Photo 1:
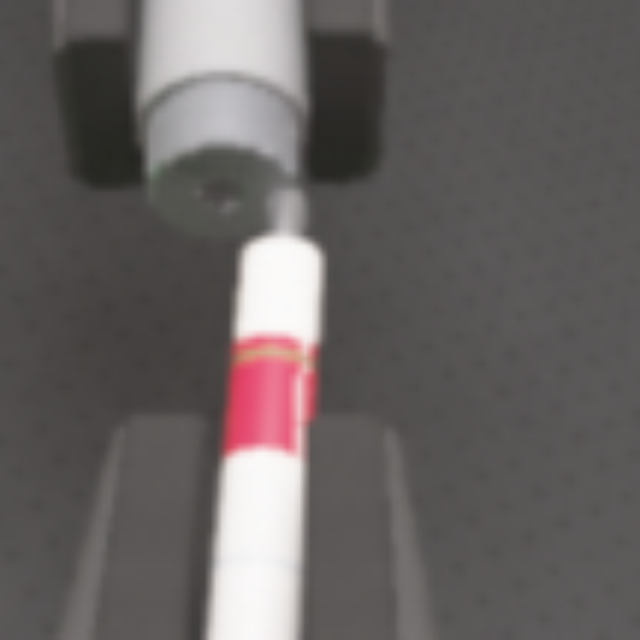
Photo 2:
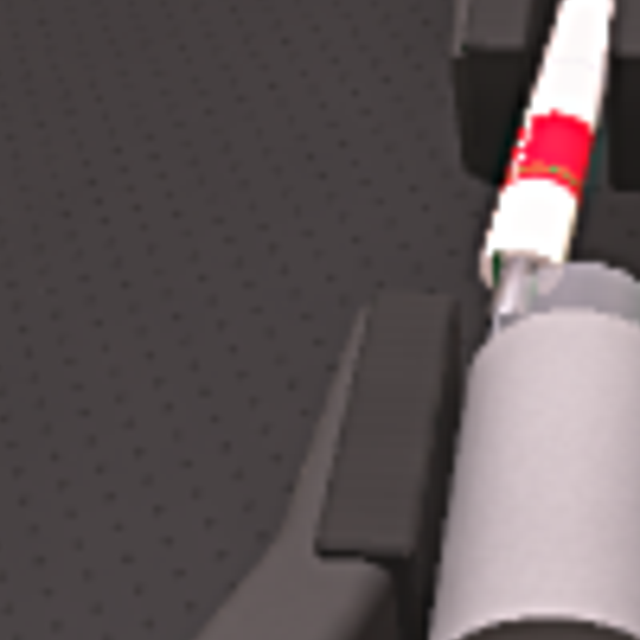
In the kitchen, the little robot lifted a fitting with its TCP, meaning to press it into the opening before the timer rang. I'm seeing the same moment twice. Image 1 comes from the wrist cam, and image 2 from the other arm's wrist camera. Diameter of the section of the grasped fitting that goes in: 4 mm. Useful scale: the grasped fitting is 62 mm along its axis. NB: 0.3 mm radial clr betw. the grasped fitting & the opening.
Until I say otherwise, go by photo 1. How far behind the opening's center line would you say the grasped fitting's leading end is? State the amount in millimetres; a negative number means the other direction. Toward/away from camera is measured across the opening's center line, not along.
0.2
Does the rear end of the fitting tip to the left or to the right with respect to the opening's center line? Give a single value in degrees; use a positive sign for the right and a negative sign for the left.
-5
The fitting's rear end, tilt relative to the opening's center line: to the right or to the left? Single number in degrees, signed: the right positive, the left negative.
-5
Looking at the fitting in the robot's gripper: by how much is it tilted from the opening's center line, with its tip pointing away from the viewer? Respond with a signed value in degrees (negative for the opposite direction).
0
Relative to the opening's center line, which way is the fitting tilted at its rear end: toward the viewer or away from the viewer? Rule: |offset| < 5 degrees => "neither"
neither
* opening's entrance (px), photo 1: [222, 194]
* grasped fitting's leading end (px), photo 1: [286, 200]
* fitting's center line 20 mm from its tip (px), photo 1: [274, 353]
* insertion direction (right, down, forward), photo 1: [-0.04, -0.76, 0.65]
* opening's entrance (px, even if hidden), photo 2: [581, 331]
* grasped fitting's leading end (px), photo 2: [506, 324]
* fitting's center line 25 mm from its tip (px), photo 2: [547, 175]
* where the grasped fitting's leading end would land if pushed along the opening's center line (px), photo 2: [505, 330]
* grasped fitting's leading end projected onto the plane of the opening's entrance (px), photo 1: [286, 194]
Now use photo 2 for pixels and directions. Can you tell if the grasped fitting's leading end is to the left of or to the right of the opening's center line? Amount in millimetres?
6.8 mm left
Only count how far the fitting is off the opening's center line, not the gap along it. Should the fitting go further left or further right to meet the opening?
right
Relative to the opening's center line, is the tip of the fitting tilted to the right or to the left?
left
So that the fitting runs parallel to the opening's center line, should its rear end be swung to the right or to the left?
left
